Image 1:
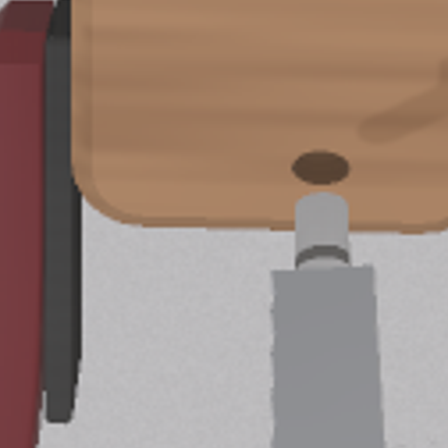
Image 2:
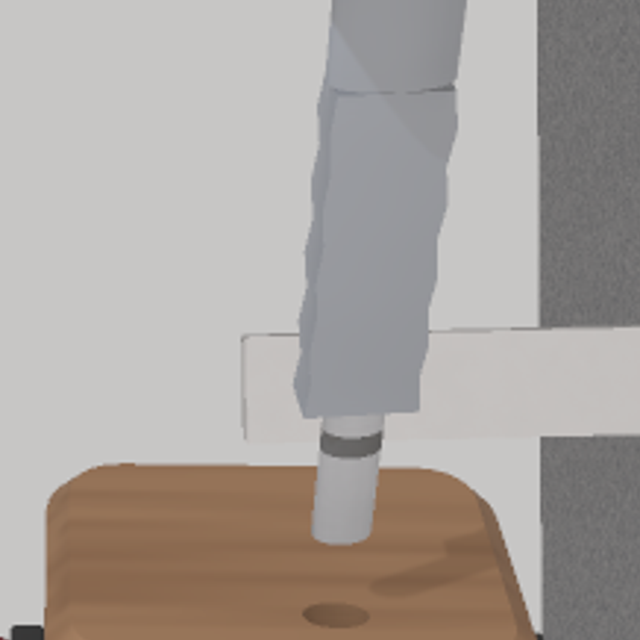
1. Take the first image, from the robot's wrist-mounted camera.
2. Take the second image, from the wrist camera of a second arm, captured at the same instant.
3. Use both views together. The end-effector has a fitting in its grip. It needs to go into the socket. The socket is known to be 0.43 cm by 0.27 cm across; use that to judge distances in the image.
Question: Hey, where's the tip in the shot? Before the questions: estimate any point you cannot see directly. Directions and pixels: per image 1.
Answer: [321, 204]

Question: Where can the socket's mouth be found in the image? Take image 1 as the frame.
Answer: [321, 168]

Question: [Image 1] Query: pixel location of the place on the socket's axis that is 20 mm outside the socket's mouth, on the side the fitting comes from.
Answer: [329, 286]

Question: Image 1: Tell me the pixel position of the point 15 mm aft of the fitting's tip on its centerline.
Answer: [324, 325]

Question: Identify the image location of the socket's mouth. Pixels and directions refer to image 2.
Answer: [336, 615]

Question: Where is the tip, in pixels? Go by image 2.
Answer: [340, 533]

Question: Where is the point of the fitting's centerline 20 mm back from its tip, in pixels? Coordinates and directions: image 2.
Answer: [370, 267]

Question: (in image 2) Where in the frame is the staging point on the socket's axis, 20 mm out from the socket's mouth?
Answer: [360, 337]

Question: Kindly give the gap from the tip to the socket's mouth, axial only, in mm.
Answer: 6

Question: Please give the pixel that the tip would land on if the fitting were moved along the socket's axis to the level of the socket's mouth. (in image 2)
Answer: [333, 616]

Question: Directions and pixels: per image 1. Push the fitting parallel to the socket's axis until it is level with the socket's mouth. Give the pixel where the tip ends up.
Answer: [318, 170]

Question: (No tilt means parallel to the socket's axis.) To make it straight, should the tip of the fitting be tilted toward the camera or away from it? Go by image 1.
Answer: The tip should be tilted 8.1° away from the camera.

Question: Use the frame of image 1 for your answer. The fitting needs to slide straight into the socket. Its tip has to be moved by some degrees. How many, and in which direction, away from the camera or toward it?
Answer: 8.1 degrees, away from the camera.

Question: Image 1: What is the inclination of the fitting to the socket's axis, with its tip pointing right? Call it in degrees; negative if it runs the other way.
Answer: 1.1
